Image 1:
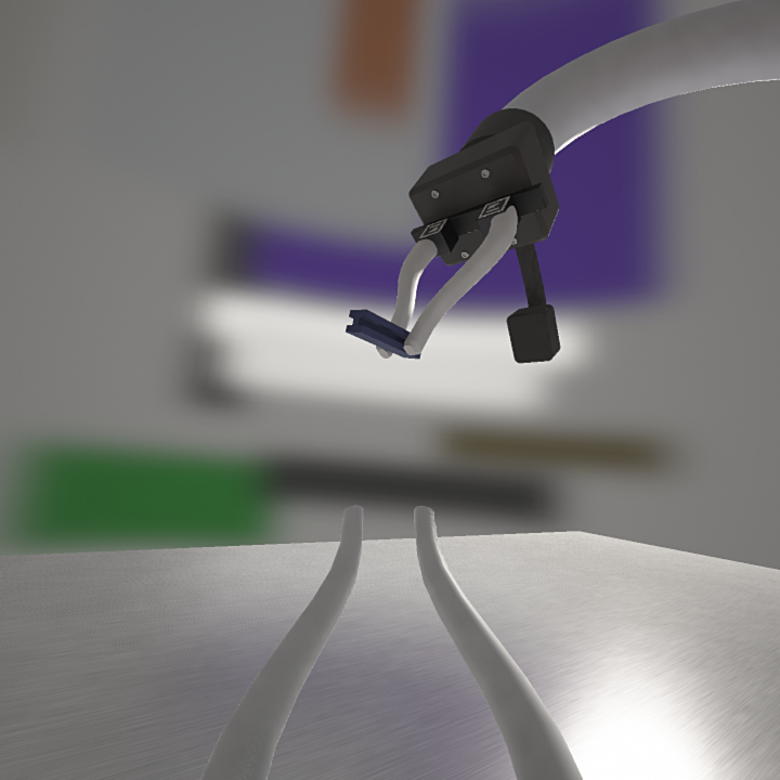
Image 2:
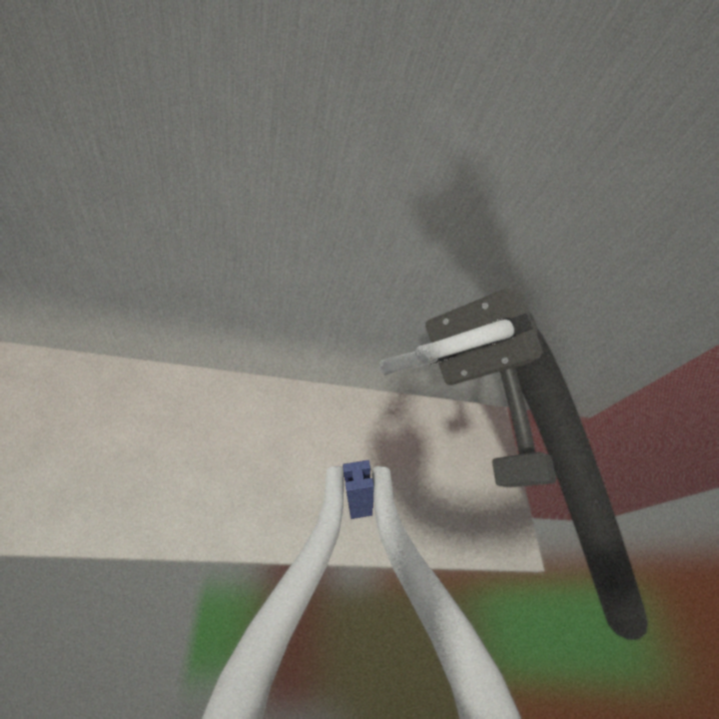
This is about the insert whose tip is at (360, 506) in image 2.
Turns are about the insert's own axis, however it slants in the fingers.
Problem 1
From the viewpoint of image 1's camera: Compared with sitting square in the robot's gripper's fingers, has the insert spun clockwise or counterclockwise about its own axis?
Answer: clockwise
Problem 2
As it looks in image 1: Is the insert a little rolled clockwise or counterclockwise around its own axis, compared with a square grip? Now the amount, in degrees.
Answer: clockwise, 9°
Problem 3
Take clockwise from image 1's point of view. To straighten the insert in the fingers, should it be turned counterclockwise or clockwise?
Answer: counterclockwise
